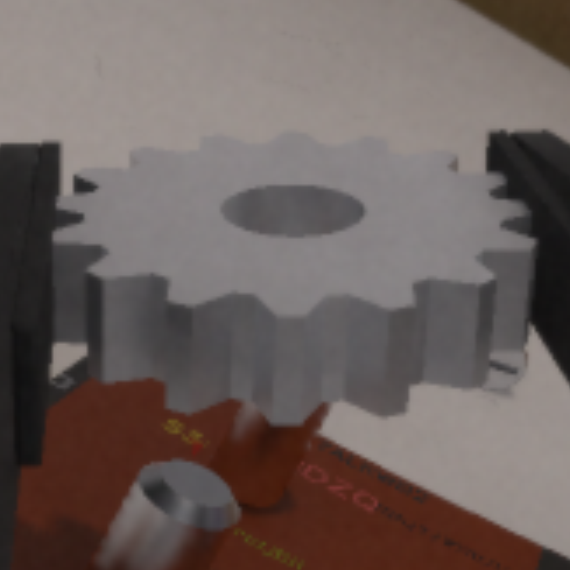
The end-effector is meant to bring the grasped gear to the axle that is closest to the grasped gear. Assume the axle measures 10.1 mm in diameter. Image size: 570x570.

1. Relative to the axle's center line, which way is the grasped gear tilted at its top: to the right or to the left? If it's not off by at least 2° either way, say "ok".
left

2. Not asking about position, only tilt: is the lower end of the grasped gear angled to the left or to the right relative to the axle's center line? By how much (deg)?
right, 22°
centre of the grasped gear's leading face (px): (289, 306)
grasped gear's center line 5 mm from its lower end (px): (291, 254)
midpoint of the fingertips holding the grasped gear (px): (275, 196)
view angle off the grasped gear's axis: 64°
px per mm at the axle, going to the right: 10.9
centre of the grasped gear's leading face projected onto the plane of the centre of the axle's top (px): (195, 478)
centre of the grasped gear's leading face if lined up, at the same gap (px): (290, 309)
